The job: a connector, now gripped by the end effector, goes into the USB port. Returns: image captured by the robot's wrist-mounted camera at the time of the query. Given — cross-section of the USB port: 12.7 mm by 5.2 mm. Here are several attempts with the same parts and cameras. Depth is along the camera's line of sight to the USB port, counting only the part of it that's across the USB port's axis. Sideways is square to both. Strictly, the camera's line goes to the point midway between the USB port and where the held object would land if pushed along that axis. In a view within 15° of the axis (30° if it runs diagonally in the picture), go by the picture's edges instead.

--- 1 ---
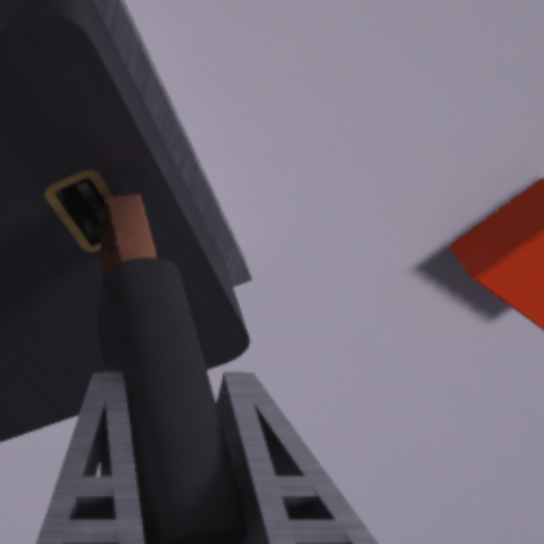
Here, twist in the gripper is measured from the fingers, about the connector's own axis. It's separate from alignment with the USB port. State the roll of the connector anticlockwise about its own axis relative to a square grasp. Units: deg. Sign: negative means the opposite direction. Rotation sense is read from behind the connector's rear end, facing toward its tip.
-1
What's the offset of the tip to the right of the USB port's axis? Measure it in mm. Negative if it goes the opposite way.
+3
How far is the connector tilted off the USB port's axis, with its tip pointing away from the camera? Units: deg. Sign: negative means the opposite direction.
0
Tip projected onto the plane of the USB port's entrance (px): (114, 210)

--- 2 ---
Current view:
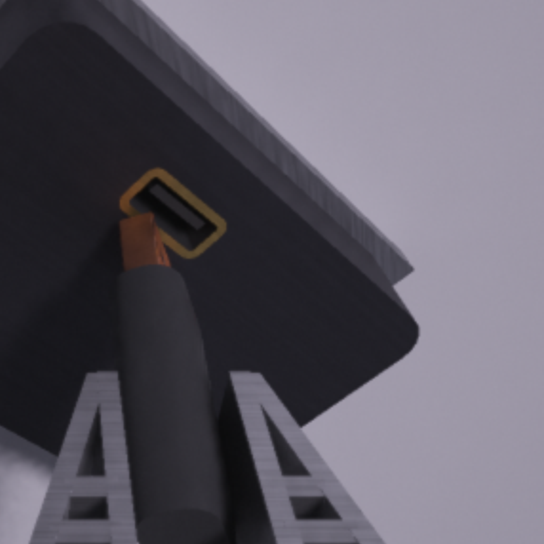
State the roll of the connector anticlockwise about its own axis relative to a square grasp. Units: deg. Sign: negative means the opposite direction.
+20
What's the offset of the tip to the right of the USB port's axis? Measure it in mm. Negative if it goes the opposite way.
-5
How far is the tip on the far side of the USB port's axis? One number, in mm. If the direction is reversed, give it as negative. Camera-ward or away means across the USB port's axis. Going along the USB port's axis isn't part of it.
+3
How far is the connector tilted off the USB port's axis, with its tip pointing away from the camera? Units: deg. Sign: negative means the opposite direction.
-4
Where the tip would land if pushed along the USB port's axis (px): (145, 245)

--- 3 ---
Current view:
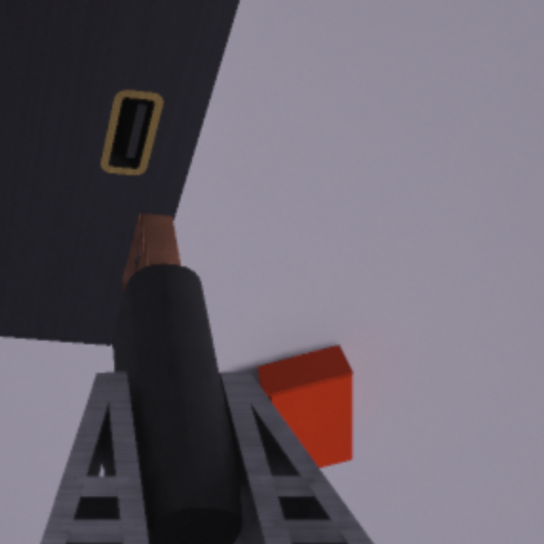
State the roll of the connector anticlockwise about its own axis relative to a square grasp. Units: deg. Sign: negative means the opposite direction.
-7
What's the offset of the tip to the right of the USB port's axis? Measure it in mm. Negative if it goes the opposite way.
0
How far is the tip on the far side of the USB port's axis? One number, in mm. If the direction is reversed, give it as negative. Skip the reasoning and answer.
0
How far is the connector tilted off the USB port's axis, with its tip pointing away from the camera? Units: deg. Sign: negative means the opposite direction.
0
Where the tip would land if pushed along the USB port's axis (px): (131, 134)

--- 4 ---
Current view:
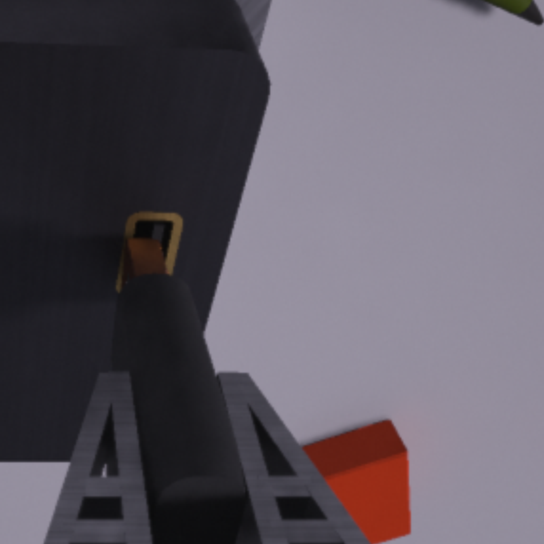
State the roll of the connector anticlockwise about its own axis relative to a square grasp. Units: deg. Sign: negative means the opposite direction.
-2
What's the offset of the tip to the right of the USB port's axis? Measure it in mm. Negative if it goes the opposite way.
-2
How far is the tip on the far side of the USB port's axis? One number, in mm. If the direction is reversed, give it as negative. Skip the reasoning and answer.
+2
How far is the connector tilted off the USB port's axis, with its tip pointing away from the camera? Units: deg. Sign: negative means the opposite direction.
+9
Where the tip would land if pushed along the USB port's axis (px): (136, 266)

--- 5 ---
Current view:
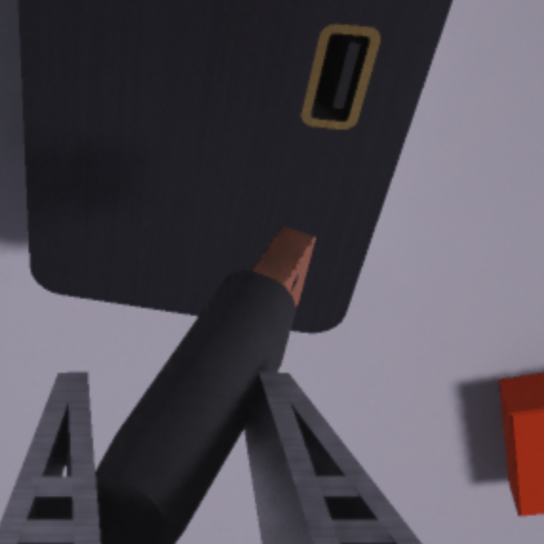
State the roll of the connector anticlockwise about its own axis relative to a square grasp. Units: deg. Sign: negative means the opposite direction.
+2
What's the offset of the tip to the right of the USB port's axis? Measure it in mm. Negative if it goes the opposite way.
-5
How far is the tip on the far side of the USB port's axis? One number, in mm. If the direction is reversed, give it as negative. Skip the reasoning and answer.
+14
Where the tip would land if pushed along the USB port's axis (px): (297, 168)
